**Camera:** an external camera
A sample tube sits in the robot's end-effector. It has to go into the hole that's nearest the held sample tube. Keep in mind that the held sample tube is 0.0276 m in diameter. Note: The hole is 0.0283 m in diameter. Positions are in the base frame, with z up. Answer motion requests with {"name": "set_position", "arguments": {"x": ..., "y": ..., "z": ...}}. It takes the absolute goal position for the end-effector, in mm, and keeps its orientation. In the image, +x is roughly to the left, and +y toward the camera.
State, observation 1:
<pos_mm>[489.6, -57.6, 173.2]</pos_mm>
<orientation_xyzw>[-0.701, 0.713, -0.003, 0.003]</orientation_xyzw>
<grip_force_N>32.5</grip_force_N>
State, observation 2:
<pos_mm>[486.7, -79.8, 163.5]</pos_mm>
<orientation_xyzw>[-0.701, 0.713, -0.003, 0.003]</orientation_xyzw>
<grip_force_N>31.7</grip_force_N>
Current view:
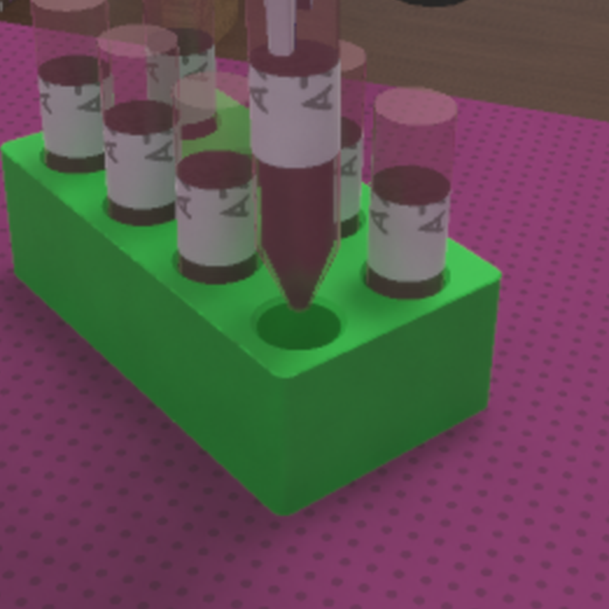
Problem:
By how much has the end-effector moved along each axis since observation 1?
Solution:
[-2.9, -22.2, -9.7]
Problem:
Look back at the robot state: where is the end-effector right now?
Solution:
[486.7, -79.8, 163.5]
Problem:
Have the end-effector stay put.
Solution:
{"name": "set_position", "arguments": {"x": 486.7, "y": -79.8, "z": 163.5}}
